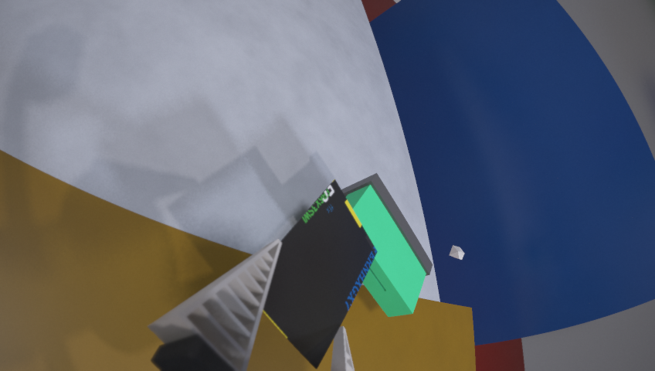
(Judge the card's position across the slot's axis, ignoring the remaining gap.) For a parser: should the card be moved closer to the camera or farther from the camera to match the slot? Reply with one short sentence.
It should be moved farther from the camera.

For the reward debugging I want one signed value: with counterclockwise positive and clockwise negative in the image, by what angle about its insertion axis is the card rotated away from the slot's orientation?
-5°

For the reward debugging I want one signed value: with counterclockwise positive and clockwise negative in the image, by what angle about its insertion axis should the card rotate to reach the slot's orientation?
5°

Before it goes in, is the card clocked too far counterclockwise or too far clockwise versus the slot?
clockwise

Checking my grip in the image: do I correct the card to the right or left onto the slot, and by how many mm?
Right, 19.7 mm
